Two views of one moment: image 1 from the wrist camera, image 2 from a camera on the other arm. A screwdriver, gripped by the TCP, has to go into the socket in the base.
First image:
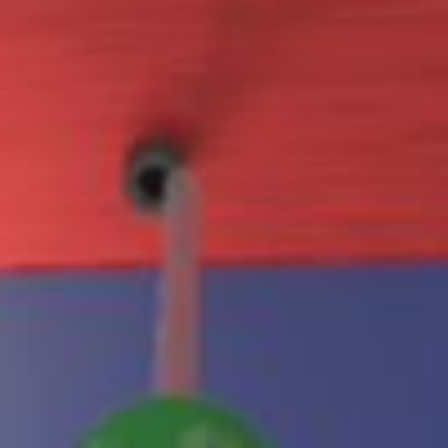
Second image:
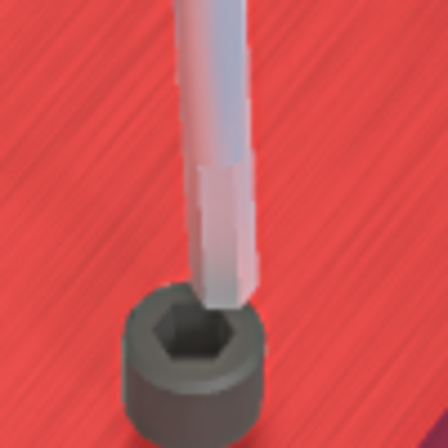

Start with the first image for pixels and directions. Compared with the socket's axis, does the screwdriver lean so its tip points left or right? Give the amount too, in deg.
Right, 2°
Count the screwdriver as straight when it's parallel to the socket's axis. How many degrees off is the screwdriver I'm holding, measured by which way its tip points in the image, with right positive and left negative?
2°
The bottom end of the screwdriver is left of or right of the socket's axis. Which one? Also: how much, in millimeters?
Right, 2.7 mm
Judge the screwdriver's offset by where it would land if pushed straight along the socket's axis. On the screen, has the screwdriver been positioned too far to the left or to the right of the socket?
It has been positioned too far to the right.
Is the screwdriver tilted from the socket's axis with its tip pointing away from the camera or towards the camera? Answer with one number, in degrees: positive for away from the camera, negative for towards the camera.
+2
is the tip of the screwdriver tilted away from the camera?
yes
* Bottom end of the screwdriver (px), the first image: (181, 182)
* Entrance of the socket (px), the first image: (154, 183)
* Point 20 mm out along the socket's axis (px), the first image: (158, 247)
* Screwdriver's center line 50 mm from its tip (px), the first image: (176, 344)
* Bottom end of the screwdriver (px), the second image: (224, 288)
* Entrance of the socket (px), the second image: (194, 331)
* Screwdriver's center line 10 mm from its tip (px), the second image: (216, 141)
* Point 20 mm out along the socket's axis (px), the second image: (201, 23)
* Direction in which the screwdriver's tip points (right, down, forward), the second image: [0.04, 0.47, 0.88]
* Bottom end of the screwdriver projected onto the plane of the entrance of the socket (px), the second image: (224, 291)
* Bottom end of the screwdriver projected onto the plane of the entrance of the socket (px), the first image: (181, 181)
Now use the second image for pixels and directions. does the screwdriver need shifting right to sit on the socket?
no
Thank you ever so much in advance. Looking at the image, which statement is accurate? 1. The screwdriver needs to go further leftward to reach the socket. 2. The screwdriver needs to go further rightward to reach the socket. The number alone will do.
1
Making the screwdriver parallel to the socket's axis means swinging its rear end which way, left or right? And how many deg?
Right, 3°
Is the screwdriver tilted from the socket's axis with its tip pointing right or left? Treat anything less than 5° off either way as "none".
none
